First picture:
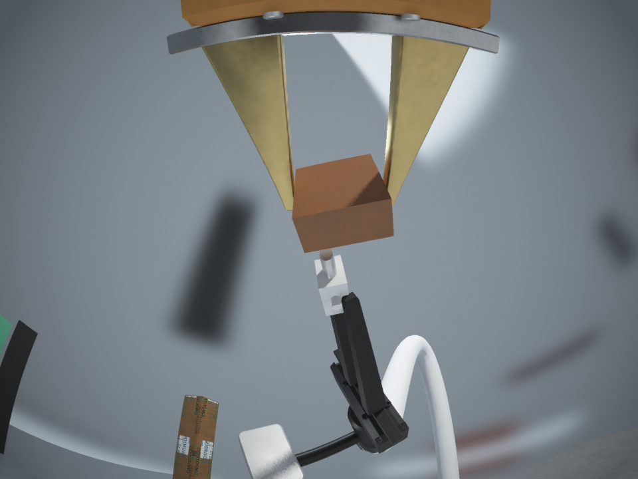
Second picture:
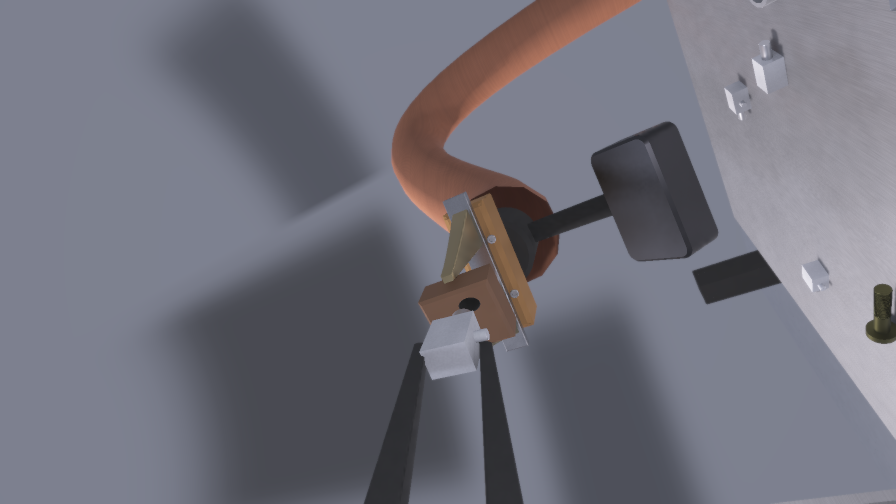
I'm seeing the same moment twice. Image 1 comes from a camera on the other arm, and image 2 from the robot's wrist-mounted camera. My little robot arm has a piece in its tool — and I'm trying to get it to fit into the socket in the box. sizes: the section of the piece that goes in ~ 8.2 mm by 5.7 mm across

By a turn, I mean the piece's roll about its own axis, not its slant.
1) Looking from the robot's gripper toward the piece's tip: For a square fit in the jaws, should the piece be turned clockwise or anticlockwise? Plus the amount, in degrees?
Clockwise, 18°

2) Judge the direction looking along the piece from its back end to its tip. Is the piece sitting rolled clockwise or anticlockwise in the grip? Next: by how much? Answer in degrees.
Anticlockwise, 18°

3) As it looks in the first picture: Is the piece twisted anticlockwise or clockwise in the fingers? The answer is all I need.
Clockwise

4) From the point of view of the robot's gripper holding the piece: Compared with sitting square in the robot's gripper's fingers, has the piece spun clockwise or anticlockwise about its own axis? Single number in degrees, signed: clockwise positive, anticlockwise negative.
-18
